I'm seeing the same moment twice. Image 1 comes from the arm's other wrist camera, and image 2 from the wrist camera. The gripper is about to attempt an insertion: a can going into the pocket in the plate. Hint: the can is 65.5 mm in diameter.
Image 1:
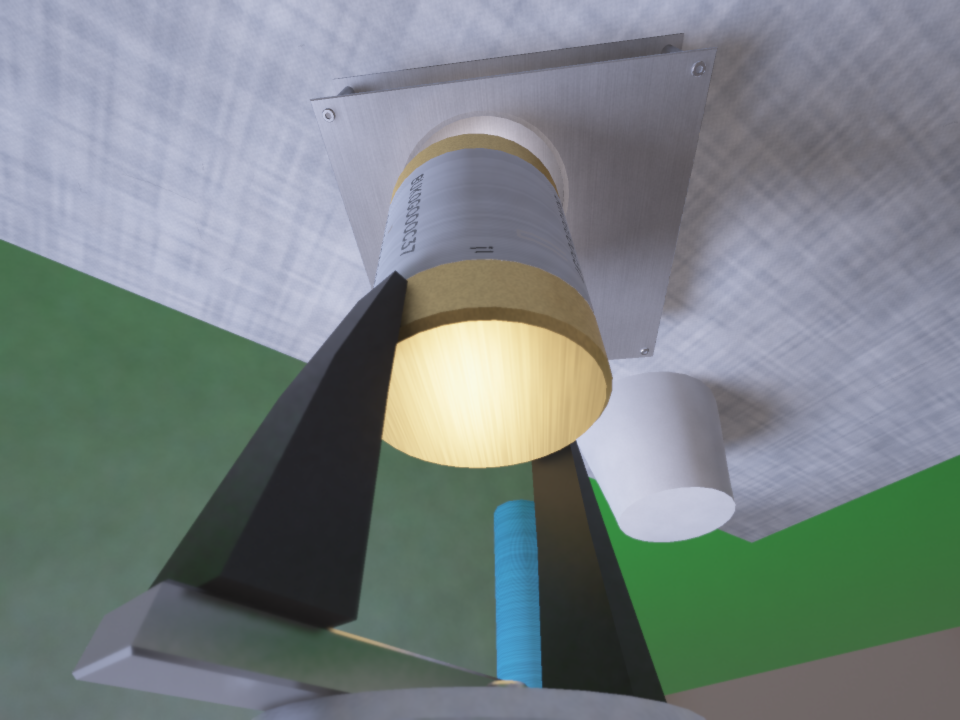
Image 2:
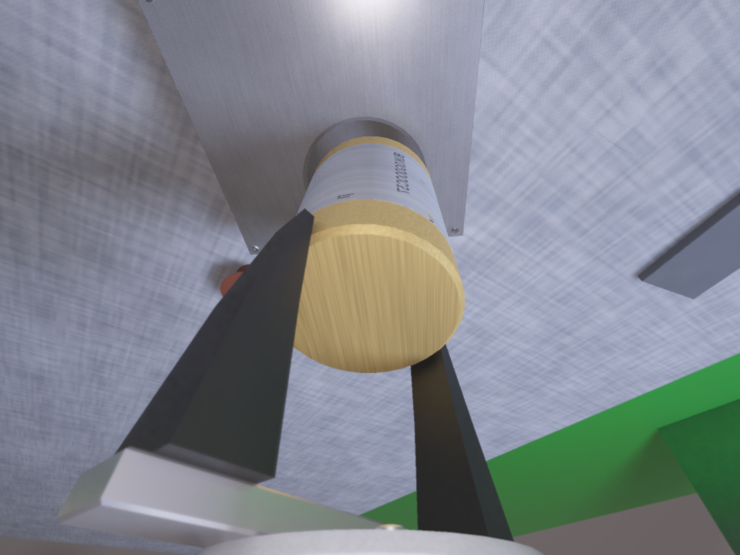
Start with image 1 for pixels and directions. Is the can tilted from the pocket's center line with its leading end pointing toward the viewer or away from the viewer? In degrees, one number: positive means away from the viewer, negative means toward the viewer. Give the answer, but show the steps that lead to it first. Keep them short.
Leading end at [475, 218]
50 mm back along its center line: [479, 302]
If it were straight, that would be at [474, 290]
The difference has a component of 12.2 px away from the viewer
At about 2.65 px/mm, that's 12.2 / 2.65 = 4.6 mm
Its tail end leans asin(4.6 / 50) = 5° that way, so its leading end points toward the viewer
So: -5
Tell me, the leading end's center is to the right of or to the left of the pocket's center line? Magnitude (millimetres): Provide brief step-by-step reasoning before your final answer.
Leading end at [475, 218], pocket at [484, 203]
Gap along the axis ≈ 16.8 mm
Pushed straight in, it lands at [475, 200]
Its miss has a component of 8.7 px to the left
Scale that way ≈ 2.38 px/mm
Offset = 8.7 / 2.38 = 3.7 mm
So: left, 3.7 mm
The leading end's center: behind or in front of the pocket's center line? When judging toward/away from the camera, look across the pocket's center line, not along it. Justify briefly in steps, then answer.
Image 1: leading end at [475, 218], pocket at [484, 203]
Image 2: leading end at [371, 198], pocket at [364, 181]
Let g be the gap along the axis, d the offset away from image 1's camera, and s the offset to the right in image 1
s ≈ -3.6 mm
In image 1 it looks 5.3 mm out along the axis: 0.4 g + 0.92 d + 0.02 s = 5.3
In image 2 it looks 8.8 mm out along the axis: 0.45 g - 0.89 d + 0.02 s = 8.8
Solving: g = 16.8 mm, d = -1.5 mm
So: in front
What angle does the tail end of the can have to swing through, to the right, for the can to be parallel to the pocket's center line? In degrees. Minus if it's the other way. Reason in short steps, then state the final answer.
Leading end at [475, 218]
50 mm back along its center line: [479, 302]
If it were straight, that would be at [474, 290]
The difference has a component of 5.0 px to the right
At about 3.2 px/mm, that's 5.0 / 3.2 = 1.6 mm
Its tail end leans asin(1.6 / 50) = 2° that way, so its leading end points to the left
So: -2
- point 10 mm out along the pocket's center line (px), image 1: [484, 214]
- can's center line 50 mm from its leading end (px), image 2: [368, 247]
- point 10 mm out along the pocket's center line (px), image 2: [364, 189]
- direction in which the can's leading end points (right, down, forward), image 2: [0.03, -0.60, 0.80]
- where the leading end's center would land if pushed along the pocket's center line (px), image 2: [371, 183]
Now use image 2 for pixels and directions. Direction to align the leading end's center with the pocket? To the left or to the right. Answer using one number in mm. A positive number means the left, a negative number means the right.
3.7
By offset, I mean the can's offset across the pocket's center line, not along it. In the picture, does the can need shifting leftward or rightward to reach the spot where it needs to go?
It needs shifting leftward.
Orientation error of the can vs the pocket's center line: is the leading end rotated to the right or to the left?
right
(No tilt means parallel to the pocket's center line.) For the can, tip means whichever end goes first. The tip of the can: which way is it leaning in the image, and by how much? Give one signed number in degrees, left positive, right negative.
-2°
